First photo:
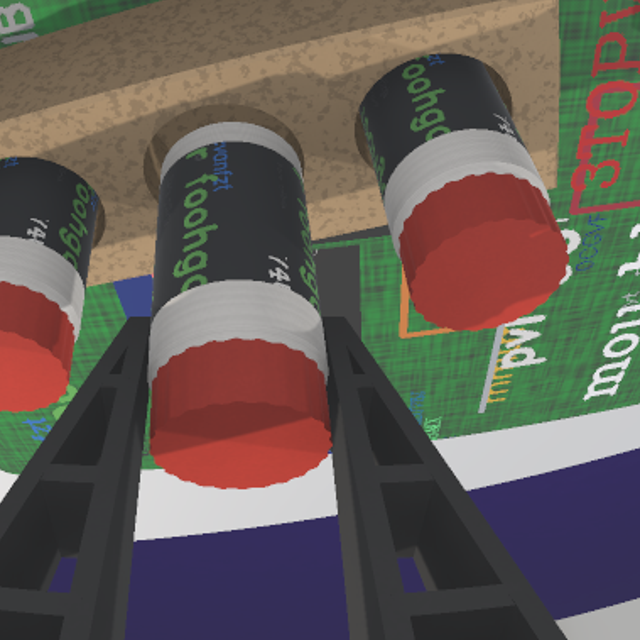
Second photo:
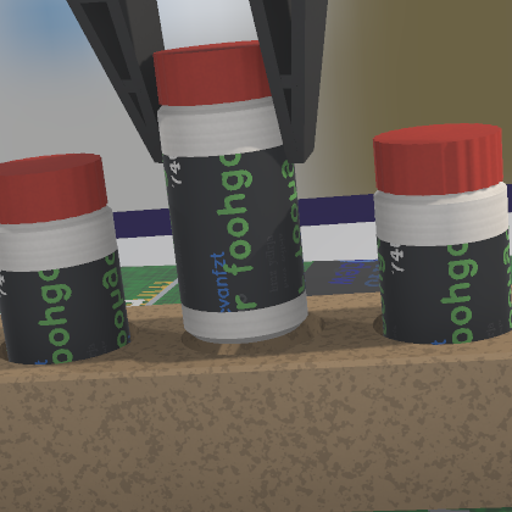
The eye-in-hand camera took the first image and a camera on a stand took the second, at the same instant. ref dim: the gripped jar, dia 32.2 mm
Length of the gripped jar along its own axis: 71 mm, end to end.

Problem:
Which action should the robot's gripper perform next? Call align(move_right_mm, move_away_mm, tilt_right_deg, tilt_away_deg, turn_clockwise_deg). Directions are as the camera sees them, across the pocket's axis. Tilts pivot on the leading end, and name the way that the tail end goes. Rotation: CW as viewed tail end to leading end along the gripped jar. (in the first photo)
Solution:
align(-1.6, 0.0, 0, 0, 0)
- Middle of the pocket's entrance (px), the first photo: [224, 170]
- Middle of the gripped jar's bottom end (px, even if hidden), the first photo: [231, 173]
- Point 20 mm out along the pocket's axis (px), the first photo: [225, 231]
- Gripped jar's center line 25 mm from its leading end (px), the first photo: [233, 251]
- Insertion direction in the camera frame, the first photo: [-0.03, -0.69, 0.72]
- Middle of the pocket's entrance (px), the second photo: [253, 330]
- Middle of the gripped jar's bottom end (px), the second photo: [246, 325]
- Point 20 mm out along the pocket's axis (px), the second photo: [244, 255]
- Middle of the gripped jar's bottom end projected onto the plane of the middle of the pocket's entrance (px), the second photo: [247, 330]
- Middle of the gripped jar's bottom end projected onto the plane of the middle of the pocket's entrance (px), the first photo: [231, 170]
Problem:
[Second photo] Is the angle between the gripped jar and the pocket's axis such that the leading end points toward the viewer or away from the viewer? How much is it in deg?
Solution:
0°
